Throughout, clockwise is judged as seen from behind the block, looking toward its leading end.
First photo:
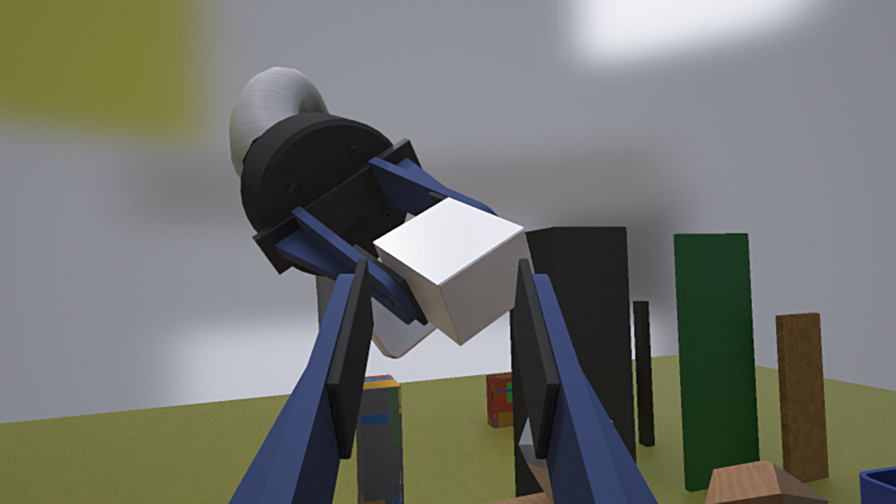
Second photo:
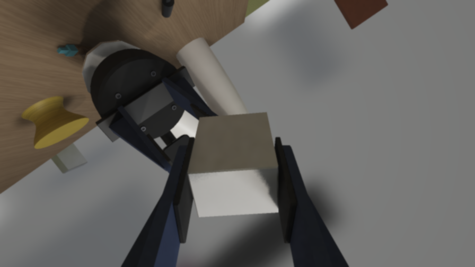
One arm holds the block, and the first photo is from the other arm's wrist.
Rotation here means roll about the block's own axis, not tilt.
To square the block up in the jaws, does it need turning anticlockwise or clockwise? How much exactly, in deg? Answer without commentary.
Clockwise, 5°

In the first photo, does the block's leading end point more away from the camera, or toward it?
Toward
